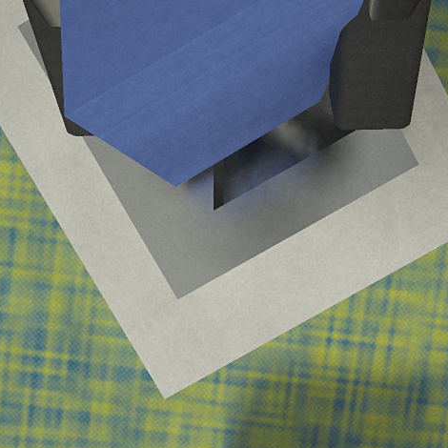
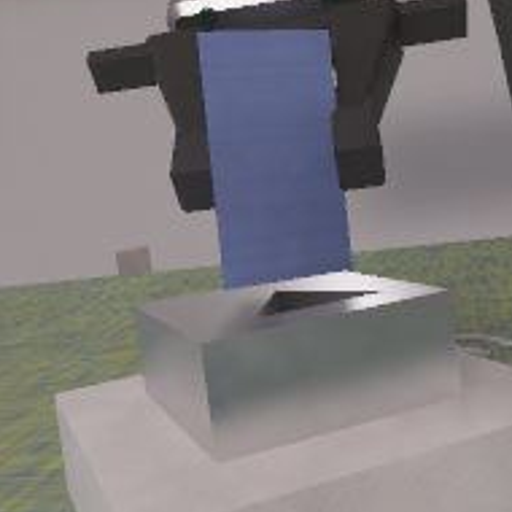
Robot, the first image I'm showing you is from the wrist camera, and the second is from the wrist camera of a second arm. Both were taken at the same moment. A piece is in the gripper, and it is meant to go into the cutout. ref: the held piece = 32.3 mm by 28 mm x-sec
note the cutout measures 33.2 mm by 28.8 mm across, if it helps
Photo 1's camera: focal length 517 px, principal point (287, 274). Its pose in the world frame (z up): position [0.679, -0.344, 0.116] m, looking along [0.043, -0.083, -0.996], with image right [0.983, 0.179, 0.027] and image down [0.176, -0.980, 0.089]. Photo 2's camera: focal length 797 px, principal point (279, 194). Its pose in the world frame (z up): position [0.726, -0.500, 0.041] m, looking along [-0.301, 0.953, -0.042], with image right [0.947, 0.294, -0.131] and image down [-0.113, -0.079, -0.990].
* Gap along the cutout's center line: 0.54 cm
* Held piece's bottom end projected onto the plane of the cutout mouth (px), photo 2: (277, 299)
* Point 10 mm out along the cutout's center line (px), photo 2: (300, 256)
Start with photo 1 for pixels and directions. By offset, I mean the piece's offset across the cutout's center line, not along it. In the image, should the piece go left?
No
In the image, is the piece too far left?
Yes
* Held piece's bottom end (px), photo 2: (274, 277)
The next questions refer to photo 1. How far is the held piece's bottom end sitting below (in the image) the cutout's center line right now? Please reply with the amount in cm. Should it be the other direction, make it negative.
-0.41
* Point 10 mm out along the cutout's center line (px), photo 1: (260, 118)
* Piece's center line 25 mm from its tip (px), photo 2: (263, 172)
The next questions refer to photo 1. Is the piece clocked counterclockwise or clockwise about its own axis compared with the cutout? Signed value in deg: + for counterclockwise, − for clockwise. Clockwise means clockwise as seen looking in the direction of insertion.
2
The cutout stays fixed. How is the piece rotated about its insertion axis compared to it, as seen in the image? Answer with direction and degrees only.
counterclockwise 2 degrees
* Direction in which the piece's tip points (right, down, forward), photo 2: [0.10, 0.99, 0.02]
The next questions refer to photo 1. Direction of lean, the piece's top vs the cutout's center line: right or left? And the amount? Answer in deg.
1 deg right
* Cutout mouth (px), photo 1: (261, 128)
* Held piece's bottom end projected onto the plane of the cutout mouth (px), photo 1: (225, 107)
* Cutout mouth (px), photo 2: (306, 299)
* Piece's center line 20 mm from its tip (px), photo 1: (213, 66)
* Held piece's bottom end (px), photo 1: (222, 101)
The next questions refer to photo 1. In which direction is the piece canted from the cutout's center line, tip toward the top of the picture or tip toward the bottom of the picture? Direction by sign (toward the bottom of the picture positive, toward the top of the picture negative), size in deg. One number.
1
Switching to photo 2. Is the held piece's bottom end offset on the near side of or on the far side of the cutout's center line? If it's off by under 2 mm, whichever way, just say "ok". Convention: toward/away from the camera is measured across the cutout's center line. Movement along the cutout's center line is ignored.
Far side
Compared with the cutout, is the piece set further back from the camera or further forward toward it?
Further back
